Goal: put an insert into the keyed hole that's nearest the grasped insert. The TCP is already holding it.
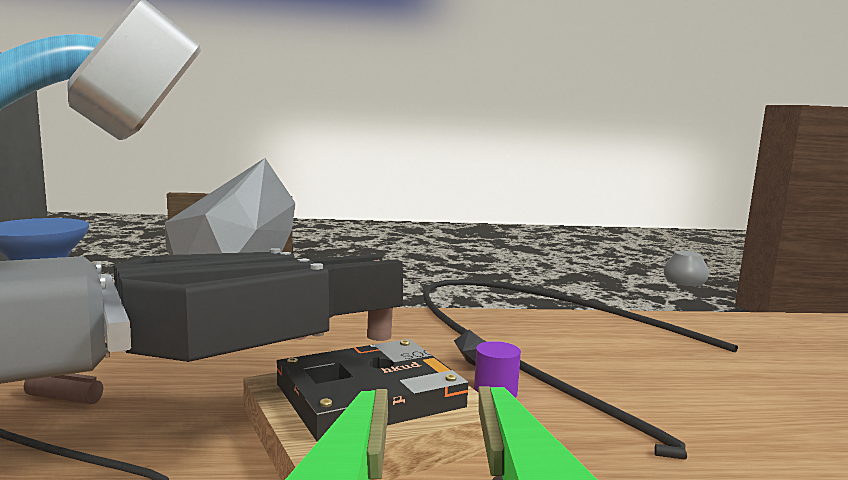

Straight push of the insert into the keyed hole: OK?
Not yet. Move the insert 1 mm to the right. Then guide it straight in.

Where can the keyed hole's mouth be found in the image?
[381, 363]

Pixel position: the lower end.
[379, 336]

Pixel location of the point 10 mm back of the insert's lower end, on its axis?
[380, 315]

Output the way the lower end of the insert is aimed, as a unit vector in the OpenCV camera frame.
[-0.06, 0.98, 0.19]

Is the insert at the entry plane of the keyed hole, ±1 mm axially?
No

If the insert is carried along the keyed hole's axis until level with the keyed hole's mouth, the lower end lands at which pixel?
[378, 363]
